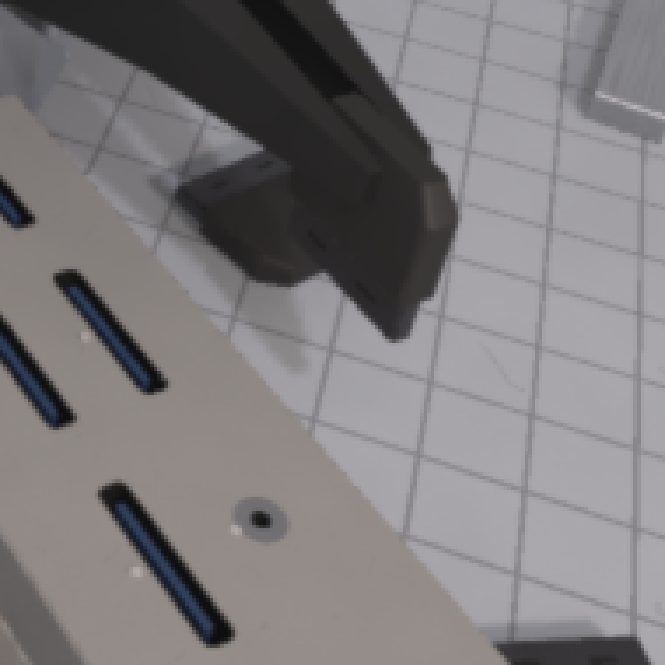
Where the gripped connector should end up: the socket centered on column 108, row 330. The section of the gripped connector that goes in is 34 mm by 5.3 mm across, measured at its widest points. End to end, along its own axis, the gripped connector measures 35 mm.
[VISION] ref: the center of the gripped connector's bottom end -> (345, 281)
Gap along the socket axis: 16.9 mm
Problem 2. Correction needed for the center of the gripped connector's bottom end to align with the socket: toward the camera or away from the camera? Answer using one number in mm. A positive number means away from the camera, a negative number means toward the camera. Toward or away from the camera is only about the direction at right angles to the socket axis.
-13.3
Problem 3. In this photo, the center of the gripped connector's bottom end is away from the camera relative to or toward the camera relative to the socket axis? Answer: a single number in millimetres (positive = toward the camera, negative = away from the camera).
-13.3
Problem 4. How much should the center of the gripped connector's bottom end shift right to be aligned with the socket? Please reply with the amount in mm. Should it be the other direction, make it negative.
-41.4
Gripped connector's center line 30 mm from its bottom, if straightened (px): (381, 161)
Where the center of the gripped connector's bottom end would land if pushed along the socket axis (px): (326, 345)
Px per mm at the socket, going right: 5.1
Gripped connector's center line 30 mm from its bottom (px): (382, 159)
